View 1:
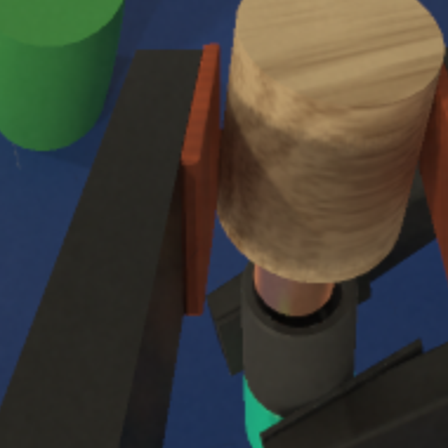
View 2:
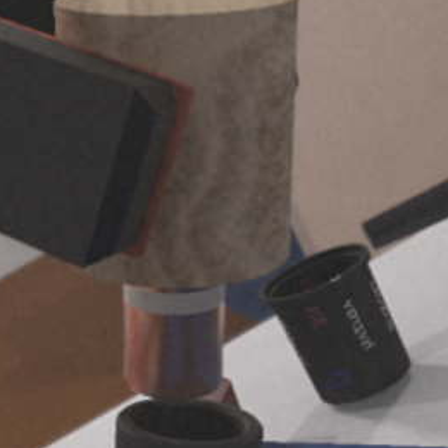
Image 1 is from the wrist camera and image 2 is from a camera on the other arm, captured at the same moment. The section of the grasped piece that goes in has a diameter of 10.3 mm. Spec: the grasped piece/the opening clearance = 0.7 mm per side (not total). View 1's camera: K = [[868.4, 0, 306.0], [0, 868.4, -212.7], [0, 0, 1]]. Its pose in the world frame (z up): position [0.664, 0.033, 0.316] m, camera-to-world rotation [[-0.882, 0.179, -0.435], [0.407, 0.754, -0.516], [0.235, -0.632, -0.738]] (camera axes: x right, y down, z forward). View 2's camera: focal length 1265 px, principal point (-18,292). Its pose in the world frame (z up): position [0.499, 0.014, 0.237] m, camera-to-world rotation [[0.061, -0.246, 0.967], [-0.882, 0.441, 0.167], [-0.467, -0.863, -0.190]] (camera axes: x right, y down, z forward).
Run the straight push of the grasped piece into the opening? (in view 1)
No. Tilt the grasped piece's rear end 7.4° to the left, pivoting on its tip. Shift the grasped piece 0.8 mm to the right and 2.3 mm away from the viewer. Then push it straight in.
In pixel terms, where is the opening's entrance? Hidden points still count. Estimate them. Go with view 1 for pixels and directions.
(299,282)
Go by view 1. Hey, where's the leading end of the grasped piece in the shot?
(293,279)
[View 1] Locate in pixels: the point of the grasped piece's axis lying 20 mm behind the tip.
(315,163)
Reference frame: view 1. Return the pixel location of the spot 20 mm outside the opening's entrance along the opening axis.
(300,168)
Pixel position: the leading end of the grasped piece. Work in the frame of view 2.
(173,380)
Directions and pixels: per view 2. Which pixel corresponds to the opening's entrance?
(189,419)
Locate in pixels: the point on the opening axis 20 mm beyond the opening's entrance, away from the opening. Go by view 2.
(201,233)
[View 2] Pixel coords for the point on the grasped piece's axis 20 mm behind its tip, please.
(174,199)
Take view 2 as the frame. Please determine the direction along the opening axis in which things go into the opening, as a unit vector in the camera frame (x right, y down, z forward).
[-0.02, 0.97, 0.25]
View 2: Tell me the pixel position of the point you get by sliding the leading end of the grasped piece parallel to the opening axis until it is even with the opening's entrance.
(171,413)
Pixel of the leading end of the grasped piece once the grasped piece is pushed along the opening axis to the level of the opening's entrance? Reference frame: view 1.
(293,298)
